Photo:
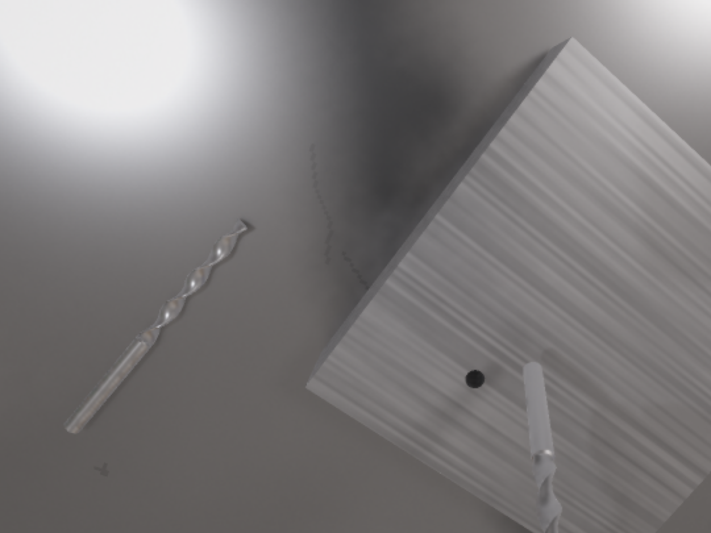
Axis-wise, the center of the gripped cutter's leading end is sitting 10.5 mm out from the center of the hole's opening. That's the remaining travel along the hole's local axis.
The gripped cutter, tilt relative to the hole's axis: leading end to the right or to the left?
Right

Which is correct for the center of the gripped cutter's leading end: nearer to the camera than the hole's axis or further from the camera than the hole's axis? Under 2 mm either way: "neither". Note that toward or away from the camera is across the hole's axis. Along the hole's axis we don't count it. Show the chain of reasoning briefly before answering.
Leading end at (532, 369), hole at (475, 379)
Gap along the axis ≈ 10.5 mm
Pushed straight in, it lands at (524, 349)
Its miss has a component of 14.9 px nearer to the camera
Scale that way ≈ 5.1 px/mm
Offset = 14.9 / 5.1 = 2.9 mm
Answer: Nearer

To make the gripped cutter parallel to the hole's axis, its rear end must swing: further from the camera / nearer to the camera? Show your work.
If it were straight, the gripped cutter would be seen about 22° from end-on
It's seen about 31° from end-on
Its rear end leans 31 - 22 = 9° further from the camera, so its leading end points nearer to the camera
Answer: Nearer
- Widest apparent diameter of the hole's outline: 20 px
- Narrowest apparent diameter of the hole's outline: 18 px
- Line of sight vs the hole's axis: 21°
